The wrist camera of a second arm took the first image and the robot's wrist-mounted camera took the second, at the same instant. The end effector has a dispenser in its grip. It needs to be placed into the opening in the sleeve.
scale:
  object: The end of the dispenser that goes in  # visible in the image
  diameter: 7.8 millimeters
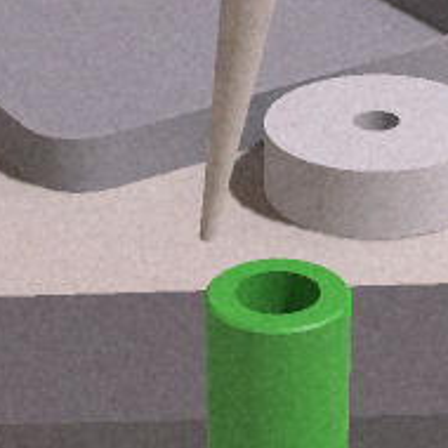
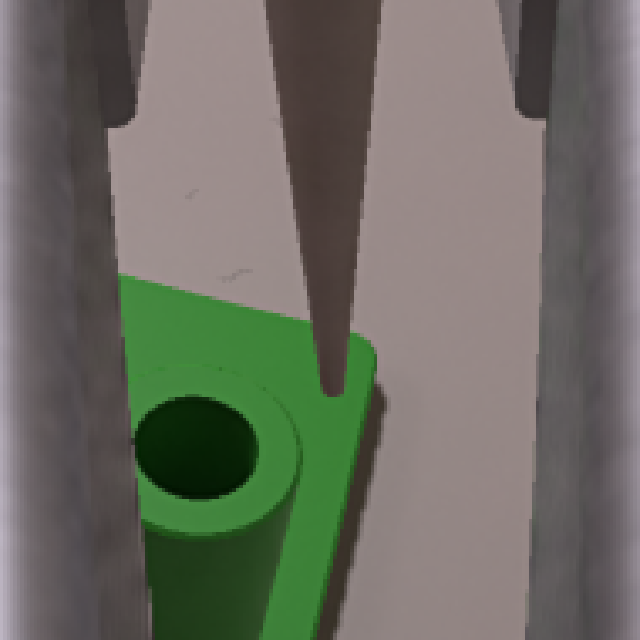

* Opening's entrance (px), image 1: (277, 292)
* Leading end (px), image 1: (206, 238)
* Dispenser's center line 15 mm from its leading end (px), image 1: (229, 105)
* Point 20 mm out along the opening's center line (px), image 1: (277, 120)
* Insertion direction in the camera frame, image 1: [0.07, 0.85, 0.53]
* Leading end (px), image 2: (332, 388)
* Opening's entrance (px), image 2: (196, 447)
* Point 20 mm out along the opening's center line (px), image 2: (216, 297)
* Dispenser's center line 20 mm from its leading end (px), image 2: (327, 192)
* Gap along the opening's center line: 9.3 mm
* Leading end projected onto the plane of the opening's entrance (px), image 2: (316, 452)
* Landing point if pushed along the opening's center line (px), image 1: (208, 317)
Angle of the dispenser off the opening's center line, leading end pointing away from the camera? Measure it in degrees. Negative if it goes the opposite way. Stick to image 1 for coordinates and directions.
0.4
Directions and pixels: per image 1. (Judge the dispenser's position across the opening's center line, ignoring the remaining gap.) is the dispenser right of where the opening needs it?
no
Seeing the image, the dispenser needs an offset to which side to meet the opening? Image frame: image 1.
The right
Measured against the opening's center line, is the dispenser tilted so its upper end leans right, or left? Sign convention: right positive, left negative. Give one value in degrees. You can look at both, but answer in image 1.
9.7
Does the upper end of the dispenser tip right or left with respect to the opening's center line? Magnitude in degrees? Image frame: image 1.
9.7° right
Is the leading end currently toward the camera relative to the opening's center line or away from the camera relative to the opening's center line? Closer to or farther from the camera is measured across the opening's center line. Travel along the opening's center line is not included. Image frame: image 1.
Toward
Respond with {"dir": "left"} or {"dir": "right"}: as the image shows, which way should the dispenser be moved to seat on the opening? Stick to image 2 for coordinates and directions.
{"dir": "left"}
